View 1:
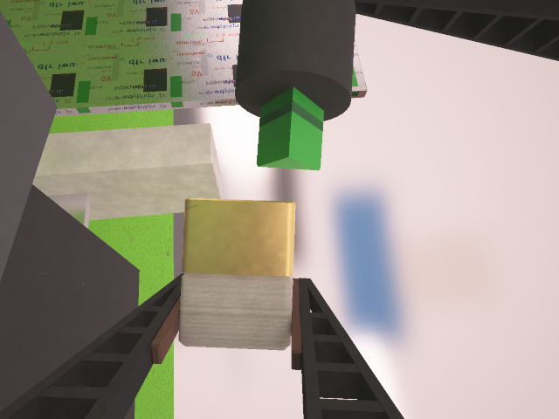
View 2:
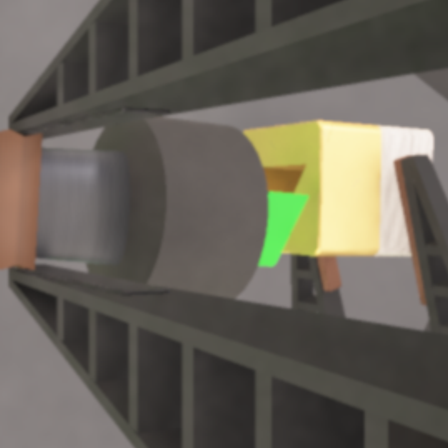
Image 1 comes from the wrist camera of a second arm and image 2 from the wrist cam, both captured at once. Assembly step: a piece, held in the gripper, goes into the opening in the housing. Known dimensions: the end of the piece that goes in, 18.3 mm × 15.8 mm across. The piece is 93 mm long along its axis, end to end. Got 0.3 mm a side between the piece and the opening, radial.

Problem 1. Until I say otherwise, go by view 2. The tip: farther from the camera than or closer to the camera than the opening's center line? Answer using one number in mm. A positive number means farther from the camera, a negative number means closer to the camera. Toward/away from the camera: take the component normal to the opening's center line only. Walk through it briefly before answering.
View 2: tip at (277, 219), opening at (276, 188)
View 1: tip at (288, 165), opening at (246, 203)
Let g be the gap along the axis, d the offset away from view 2's camera, and s the offset downward in view 2
s ≈ 7.0 mm
In view 2 it looks -0.6 mm out along the axis: 0.74 g + 0.67 d - 0.02 s = -0.6
In view 1 it looks 11.0 mm across the axis (right is positive): -0.99 d - 0.13 s = 11.0
Solving: g = 10.3 mm, d = -12.0 mm
So: -12.0
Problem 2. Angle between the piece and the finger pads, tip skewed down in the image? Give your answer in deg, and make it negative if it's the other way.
4
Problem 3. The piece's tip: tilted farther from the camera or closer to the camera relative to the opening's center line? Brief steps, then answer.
If it were straight, the piece would be seen about 48° from end-on
It's seen about 46° from end-on
Its rear end leans 48 - 46 = 2° closer to the camera, so its tip points farther from the camera
So: farther
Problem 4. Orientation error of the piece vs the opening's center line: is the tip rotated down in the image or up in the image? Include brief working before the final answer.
Tip at (277, 219)
50 mm back along its center line: (82, 205)
If it were straight, that would be at (78, 215)
The difference has a component of 9.4 px up in the image
At about 5.07 px/mm, that's 9.4 / 5.07 = 1.9 mm
Its rear end leans asin(1.9 / 50) = 2° that way, so its tip points down in the image
So: down
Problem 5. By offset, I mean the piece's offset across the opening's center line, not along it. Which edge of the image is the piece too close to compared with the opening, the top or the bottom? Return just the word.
bottom
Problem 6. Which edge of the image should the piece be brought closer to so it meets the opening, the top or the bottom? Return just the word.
top
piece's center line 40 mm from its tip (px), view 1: (297, 23)
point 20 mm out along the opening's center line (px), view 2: (209, 186)
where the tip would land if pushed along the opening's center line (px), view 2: (312, 219)
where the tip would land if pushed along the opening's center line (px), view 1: (287, 203)
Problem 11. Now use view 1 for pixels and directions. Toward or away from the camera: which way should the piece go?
Away from the camera
